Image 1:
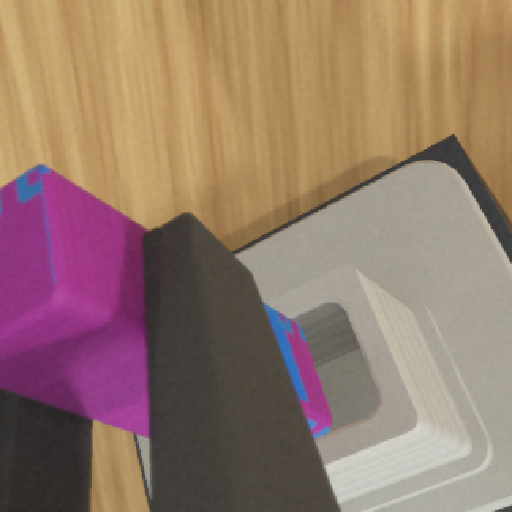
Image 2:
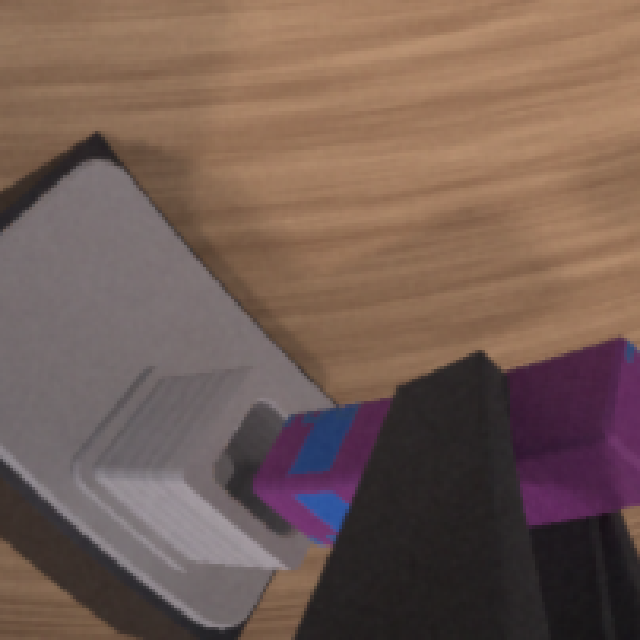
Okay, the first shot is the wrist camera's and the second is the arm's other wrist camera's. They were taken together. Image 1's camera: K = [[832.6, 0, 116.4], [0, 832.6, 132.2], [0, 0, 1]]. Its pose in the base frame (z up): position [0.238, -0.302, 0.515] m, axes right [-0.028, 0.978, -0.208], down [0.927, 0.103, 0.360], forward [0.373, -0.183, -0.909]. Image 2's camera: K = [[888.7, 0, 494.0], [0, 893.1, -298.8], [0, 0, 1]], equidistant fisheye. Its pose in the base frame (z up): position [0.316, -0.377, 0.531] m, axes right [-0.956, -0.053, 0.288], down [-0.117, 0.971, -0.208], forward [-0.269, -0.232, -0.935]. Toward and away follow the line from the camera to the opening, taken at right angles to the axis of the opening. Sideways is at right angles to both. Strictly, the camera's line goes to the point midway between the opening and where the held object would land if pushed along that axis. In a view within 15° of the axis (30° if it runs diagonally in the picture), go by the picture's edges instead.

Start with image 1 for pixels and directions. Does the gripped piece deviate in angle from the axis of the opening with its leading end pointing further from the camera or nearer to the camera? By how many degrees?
nearer, 1.9°
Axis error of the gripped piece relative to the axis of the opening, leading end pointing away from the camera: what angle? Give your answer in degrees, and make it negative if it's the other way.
-1.9
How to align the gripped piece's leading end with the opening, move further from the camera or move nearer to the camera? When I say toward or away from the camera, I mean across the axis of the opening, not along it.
further
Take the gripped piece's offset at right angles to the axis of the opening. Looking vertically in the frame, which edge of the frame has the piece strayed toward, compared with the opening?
The bottom edge
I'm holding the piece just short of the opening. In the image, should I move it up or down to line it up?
up
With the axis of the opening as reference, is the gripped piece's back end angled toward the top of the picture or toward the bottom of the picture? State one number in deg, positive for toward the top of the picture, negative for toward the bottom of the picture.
2.0
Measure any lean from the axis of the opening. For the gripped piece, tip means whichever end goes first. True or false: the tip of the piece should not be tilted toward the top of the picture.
False
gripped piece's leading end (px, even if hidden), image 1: (267, 394)
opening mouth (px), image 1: (306, 373)
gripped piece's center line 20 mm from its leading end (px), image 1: (178, 352)
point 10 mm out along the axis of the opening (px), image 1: (272, 356)
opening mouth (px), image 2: (274, 468)
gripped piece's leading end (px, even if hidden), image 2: (304, 480)
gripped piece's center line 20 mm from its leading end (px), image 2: (426, 465)
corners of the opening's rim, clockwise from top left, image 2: (262, 394), (332, 460), (289, 541), (210, 474)
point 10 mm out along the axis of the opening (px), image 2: (324, 465)
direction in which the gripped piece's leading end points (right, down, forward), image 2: [-0.80, 0.54, 0.25]
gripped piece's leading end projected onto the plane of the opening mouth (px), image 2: (252, 481)
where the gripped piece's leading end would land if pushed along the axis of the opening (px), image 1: (304, 409)
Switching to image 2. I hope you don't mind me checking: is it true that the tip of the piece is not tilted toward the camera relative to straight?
No
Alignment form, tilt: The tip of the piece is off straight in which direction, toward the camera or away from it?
The tip is off straight by 1.7° toward the camera.
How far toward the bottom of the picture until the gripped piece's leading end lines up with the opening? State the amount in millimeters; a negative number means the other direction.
-1.9
